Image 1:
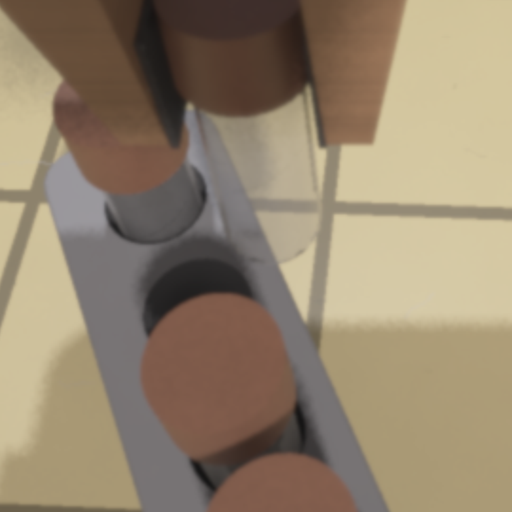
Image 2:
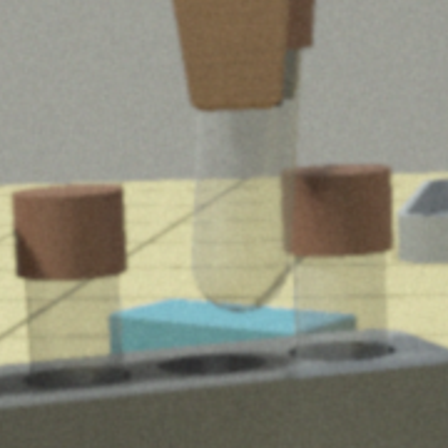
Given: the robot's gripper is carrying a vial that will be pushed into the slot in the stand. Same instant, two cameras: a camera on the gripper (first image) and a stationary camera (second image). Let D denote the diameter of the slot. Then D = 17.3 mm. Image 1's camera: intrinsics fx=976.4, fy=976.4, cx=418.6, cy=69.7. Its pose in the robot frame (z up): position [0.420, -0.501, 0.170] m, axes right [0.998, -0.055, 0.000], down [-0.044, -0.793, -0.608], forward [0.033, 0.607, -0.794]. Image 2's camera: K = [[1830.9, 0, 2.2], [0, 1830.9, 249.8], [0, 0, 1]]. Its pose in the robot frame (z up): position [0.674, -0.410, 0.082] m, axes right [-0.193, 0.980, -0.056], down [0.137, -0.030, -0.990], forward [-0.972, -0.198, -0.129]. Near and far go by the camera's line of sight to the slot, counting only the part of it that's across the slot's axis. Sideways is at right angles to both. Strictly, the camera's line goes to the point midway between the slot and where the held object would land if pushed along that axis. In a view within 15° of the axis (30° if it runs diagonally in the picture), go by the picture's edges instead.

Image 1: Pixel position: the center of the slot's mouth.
(197, 308)
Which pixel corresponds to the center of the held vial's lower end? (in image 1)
(277, 240)
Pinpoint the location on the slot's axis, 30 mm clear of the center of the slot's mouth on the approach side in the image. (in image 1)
(157, 214)
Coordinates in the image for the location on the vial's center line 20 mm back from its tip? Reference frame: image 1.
(262, 160)
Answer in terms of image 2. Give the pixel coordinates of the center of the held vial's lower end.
(237, 310)
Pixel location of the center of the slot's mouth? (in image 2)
(211, 363)
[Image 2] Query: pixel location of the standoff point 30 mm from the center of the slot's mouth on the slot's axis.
(203, 175)
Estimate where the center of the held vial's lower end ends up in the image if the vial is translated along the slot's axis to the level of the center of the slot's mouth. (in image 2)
(240, 381)
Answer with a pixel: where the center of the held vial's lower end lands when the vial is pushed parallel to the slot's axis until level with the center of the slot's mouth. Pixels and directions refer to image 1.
(284, 272)
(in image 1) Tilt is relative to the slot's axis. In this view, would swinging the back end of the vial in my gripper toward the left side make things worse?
No
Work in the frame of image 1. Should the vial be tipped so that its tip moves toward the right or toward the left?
Its tip should move toward the right.
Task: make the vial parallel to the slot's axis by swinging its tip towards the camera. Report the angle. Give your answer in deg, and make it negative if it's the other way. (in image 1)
-5
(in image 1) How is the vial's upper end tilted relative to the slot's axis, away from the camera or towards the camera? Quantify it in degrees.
5° away
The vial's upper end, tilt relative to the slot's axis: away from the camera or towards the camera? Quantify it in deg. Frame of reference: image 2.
1° towards
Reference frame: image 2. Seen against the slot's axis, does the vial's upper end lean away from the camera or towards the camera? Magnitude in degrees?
1° towards
